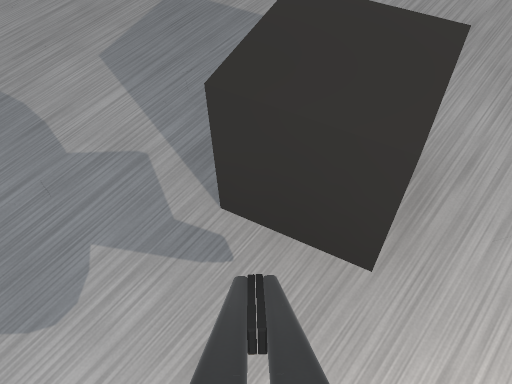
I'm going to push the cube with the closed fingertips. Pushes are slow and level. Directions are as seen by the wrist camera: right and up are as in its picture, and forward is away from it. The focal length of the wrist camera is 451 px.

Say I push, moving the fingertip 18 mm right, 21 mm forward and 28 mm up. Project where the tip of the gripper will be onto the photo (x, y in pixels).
(308, 188)

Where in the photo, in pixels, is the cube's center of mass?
(332, 126)

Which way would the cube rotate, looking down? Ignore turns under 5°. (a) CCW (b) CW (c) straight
c
